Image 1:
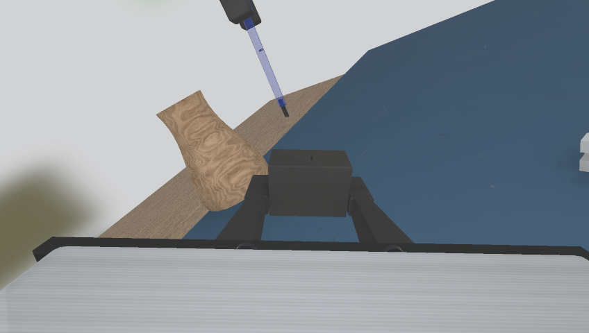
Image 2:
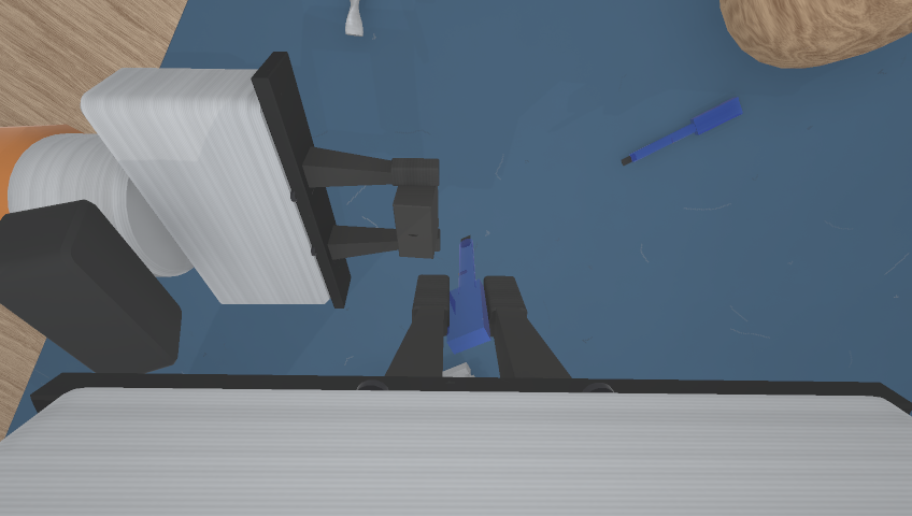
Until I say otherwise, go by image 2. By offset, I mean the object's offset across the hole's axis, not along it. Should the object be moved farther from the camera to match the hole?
Yes

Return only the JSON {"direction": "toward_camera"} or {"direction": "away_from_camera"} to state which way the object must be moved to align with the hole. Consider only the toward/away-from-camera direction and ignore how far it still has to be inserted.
{"direction": "away_from_camera"}

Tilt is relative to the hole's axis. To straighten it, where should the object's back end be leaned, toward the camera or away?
It should be leaned away from the camera.

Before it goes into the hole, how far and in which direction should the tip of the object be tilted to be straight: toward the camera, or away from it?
23° toward the camera

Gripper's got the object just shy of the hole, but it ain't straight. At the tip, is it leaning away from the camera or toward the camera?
Away

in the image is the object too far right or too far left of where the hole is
too far right

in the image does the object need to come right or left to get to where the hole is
left

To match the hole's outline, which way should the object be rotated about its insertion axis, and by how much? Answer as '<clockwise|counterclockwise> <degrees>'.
clockwise 28

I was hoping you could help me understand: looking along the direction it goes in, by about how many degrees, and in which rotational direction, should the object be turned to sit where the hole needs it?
28° clockwise
